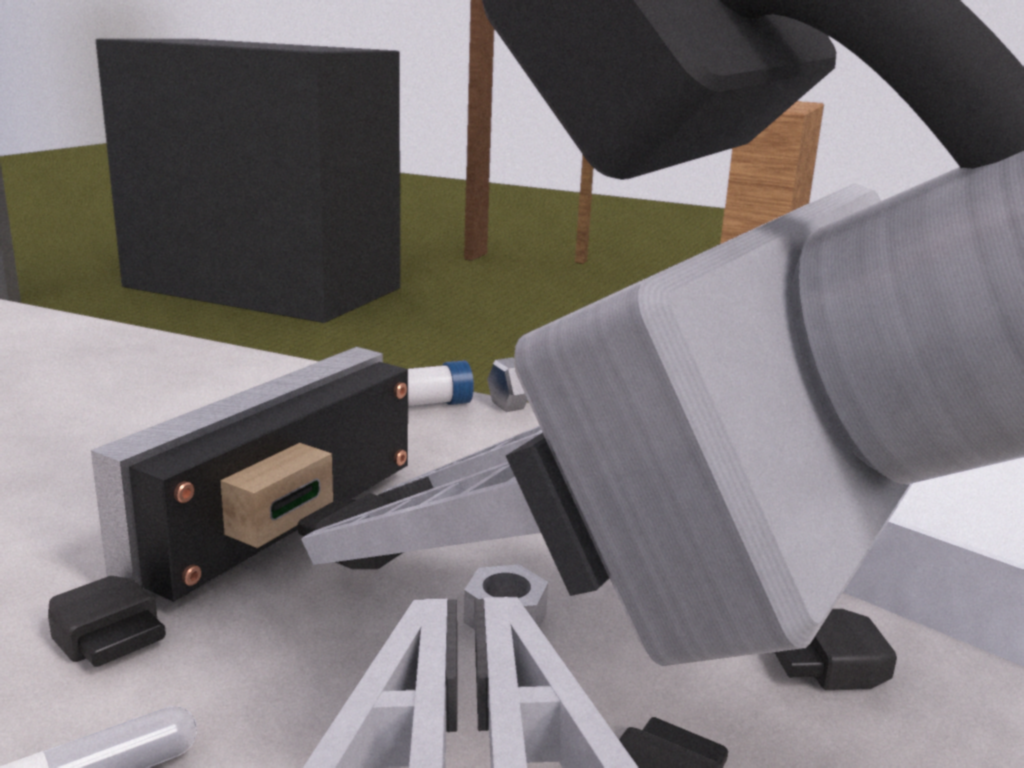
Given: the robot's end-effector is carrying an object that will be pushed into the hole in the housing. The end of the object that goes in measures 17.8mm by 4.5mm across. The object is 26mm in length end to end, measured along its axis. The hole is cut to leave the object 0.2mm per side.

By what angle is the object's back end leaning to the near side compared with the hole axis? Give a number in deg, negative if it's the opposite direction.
4
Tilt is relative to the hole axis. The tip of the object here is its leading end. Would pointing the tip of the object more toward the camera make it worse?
No
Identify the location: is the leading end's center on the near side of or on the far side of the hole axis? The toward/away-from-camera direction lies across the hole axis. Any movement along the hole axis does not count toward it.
far side
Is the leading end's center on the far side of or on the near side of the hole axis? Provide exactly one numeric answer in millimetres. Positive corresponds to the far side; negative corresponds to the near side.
1.4
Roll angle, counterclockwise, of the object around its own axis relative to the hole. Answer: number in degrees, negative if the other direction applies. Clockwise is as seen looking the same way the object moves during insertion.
2
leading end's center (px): (321, 514)
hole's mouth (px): (295, 499)
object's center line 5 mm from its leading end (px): (335, 519)
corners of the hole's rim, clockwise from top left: (270, 504), (318, 478), (319, 494), (271, 520)
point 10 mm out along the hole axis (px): (324, 509)
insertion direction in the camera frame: [-0.85, -0.22, 0.47]
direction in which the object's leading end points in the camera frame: [-0.82, -0.20, 0.53]
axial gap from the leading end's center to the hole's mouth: 8.9 mm
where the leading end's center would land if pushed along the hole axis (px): (296, 505)
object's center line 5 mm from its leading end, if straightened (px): (336, 520)
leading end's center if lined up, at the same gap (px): (321, 508)
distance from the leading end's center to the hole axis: 2.0 mm
